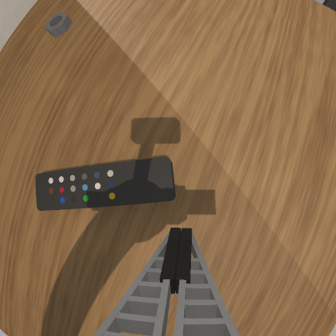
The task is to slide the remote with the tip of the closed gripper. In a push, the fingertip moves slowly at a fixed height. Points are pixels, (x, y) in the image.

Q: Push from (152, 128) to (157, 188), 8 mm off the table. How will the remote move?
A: It slides, and turns clockwise by about 20° (seen from above).
